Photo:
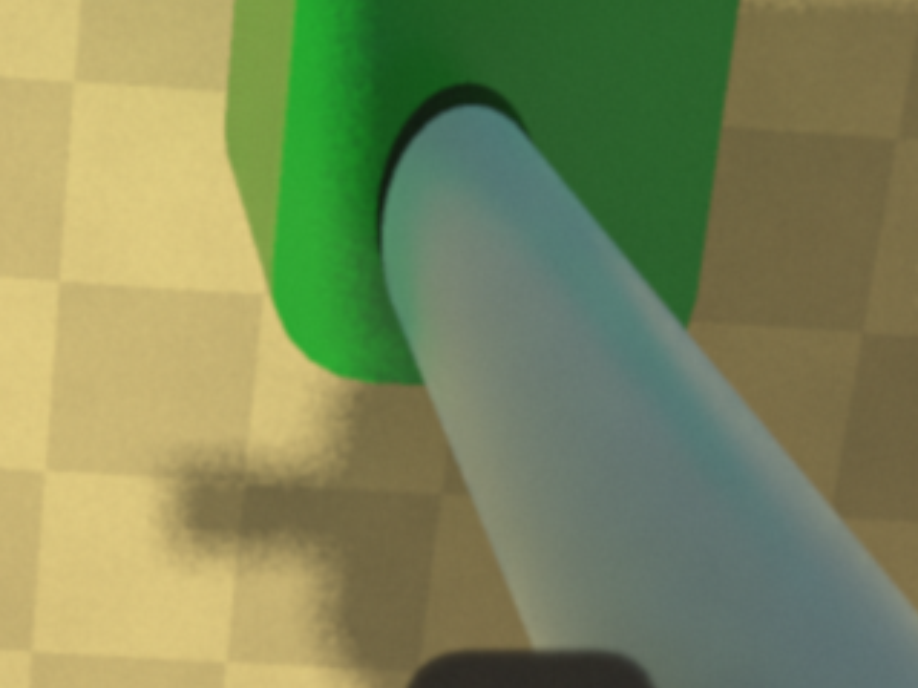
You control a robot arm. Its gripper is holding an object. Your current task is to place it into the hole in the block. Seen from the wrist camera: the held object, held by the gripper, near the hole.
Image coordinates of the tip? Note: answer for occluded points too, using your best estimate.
[466, 236]
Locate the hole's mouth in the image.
[457, 206]
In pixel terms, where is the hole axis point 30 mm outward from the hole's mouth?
[542, 333]
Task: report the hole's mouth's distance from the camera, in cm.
16.7 cm
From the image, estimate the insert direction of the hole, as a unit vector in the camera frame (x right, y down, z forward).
[-0.03, -0.24, 0.97]
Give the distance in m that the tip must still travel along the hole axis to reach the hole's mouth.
0.0110 m
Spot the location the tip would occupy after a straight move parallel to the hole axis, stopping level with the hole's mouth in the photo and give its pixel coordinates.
[440, 196]
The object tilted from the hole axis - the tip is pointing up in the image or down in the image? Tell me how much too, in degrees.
Down, 1 degree
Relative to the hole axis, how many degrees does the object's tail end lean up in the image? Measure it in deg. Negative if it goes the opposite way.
1
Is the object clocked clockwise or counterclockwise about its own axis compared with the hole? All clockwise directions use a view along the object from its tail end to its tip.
Counterclockwise
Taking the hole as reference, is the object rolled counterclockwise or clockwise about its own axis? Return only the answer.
Counterclockwise
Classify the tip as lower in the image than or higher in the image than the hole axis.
Higher
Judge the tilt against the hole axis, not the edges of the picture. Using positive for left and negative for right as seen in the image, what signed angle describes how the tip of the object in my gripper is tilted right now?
-2°
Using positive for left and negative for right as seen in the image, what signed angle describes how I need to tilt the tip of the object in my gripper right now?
2°
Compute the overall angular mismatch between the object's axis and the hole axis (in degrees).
2 degrees
